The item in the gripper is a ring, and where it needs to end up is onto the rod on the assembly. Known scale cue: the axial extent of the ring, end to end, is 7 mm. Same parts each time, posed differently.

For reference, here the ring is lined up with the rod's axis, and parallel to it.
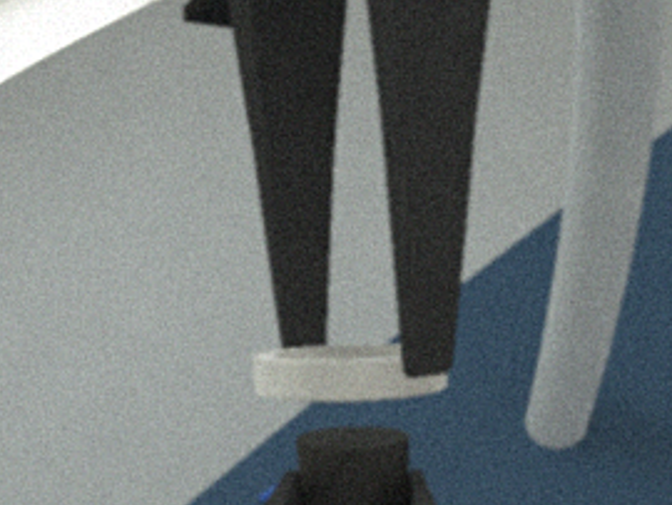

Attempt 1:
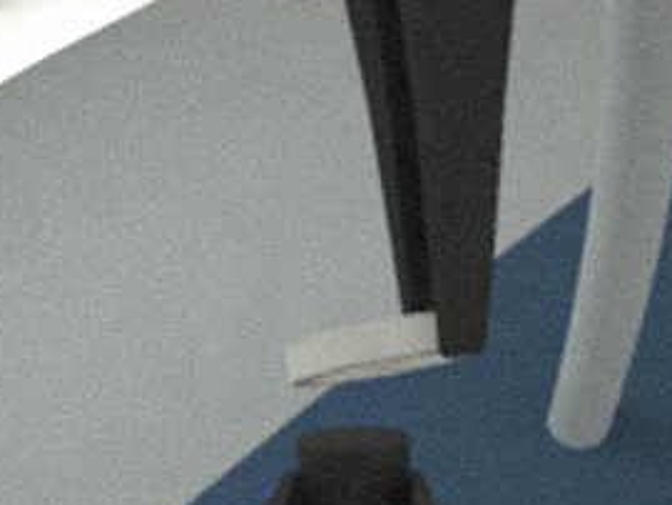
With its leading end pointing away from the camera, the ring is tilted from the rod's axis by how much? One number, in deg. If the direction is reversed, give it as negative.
-11
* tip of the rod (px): (352, 437)

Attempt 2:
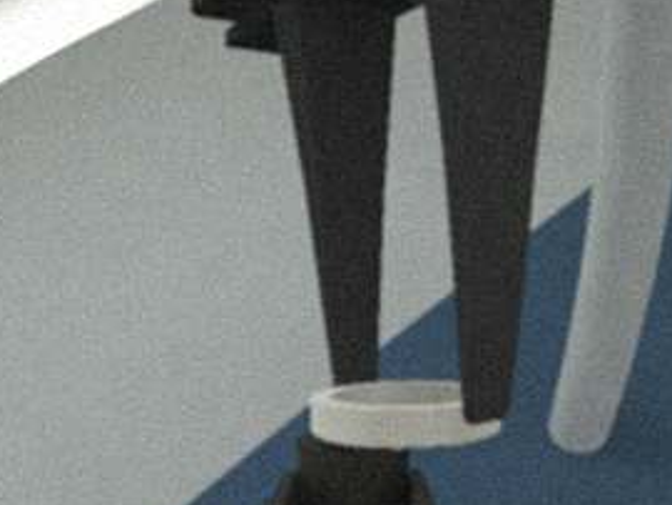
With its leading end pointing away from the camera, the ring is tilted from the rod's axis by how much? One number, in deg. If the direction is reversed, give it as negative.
0
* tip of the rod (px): (352, 437)

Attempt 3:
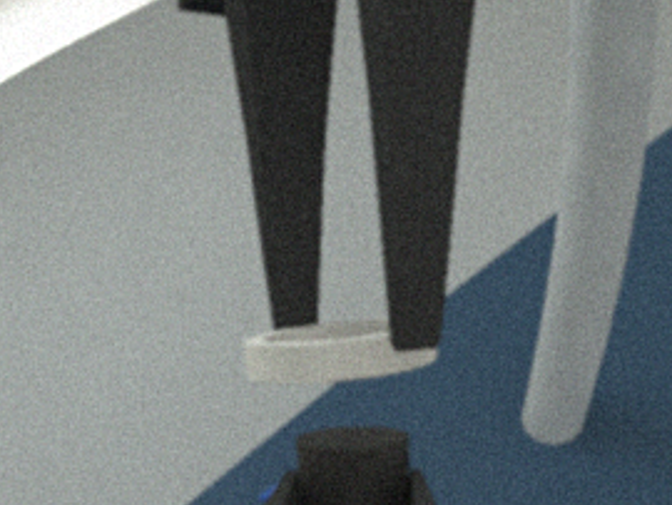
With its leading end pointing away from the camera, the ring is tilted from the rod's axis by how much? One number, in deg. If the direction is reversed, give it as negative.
3
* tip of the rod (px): (352, 437)

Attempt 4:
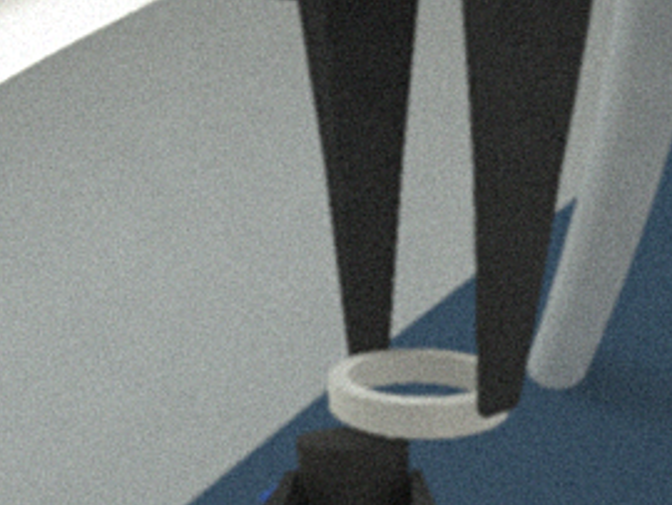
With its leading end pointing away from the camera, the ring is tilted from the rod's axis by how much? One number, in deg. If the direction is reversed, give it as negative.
11
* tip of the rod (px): (352, 437)

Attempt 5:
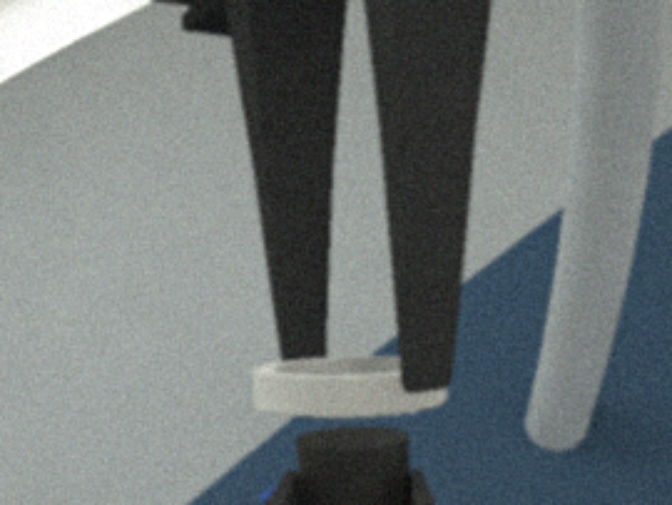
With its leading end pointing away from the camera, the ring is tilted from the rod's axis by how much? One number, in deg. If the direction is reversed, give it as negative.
0
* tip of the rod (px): (352, 437)

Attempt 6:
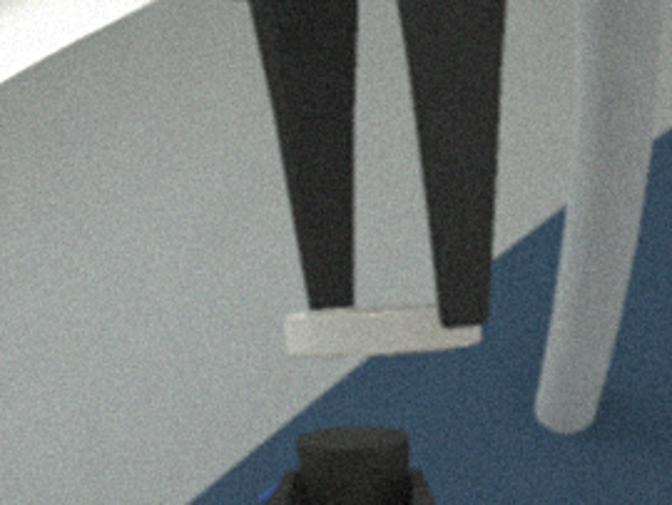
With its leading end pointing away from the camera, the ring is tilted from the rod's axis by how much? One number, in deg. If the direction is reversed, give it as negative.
1
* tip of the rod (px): (352, 437)

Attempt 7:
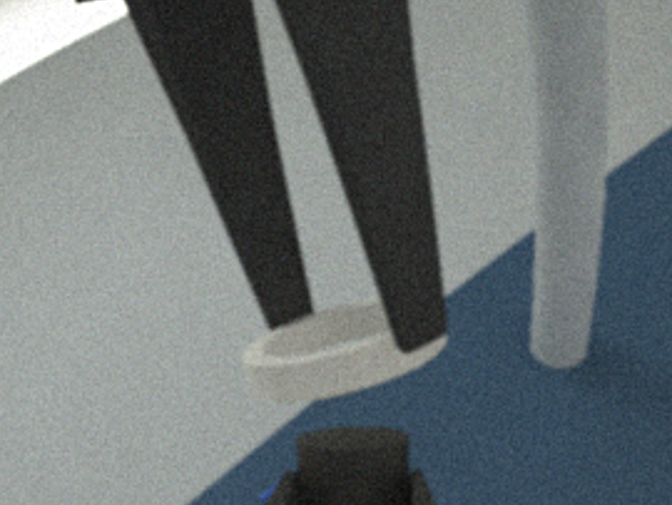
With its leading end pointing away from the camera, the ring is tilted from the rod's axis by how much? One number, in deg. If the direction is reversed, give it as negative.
11
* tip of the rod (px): (352, 437)
